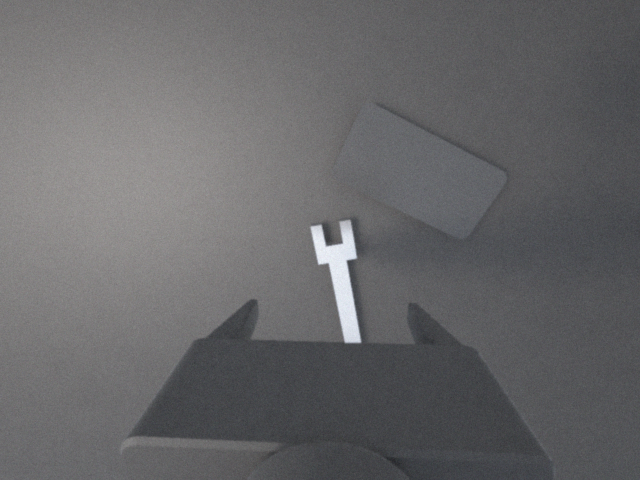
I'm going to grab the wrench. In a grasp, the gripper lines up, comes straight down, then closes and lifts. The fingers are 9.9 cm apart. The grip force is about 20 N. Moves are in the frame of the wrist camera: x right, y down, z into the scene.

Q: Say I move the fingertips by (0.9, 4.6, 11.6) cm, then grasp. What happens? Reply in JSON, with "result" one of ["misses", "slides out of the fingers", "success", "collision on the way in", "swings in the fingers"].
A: {"result": "success"}
